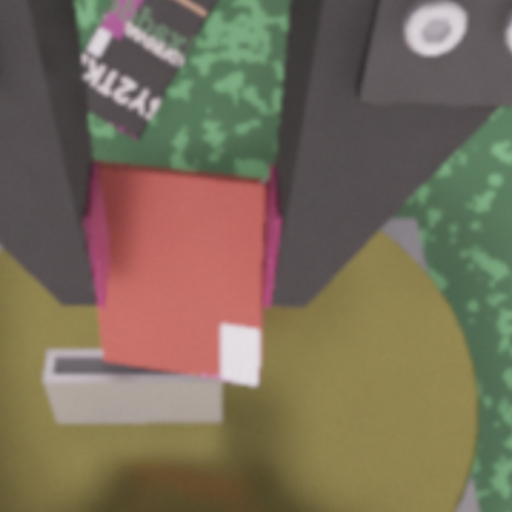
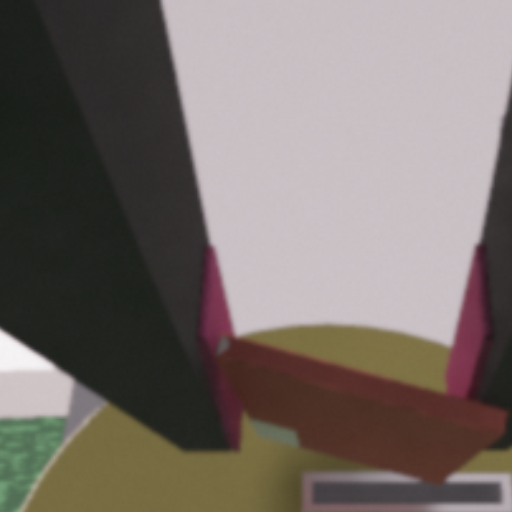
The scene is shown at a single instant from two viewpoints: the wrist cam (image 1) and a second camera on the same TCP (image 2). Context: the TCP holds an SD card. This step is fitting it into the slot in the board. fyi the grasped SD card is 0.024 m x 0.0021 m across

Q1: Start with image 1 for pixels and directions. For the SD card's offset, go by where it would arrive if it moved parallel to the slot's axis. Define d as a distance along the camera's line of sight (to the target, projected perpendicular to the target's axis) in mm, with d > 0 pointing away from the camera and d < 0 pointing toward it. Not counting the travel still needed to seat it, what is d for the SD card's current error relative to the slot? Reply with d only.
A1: -4

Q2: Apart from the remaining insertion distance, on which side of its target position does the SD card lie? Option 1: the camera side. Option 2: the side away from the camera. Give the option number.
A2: 1

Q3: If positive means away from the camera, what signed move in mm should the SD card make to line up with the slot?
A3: +4 mm

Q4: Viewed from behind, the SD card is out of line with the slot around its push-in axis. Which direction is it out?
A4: Clockwise

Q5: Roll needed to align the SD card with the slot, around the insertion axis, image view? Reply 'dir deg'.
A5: ccw 15

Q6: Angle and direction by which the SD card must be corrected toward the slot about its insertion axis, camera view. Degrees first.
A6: 15° counterclockwise

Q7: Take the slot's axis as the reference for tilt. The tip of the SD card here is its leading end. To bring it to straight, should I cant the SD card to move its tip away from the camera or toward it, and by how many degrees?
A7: Tip away from the camera, 20°

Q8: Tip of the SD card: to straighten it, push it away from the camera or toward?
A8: Away

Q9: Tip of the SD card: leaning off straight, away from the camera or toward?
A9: Toward

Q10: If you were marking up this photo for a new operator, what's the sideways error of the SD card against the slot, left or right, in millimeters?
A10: Right, 7 mm

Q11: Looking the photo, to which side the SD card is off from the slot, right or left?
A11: Right

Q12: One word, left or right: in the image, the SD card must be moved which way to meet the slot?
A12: left

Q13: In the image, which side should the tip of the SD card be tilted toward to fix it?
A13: Right

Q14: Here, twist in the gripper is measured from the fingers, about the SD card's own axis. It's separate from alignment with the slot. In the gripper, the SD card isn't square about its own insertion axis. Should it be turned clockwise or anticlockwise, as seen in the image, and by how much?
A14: anticlockwise, 15°

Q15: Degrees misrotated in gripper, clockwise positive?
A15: +15°

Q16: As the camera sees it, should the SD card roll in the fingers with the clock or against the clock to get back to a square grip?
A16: against the clock
